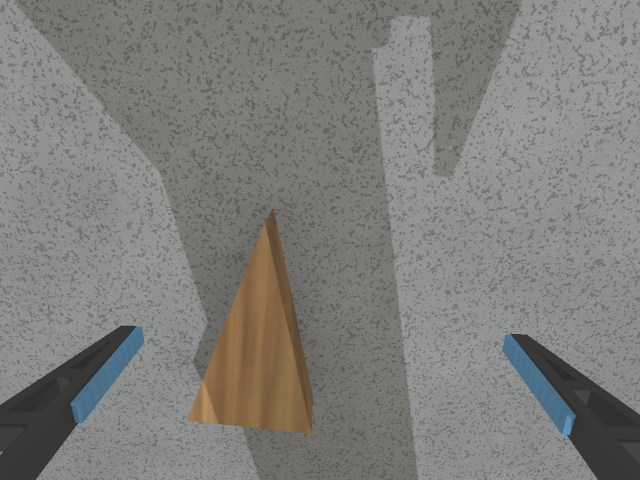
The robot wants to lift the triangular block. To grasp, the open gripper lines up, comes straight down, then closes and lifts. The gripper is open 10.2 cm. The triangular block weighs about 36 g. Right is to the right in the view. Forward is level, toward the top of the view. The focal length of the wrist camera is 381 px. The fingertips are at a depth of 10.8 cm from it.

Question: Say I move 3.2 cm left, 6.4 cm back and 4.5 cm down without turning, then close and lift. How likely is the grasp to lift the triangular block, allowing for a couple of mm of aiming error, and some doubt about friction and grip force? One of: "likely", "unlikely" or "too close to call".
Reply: likely

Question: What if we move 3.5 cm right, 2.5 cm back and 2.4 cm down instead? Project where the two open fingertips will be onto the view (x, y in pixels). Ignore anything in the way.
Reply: [278, 358] and [560, 364]
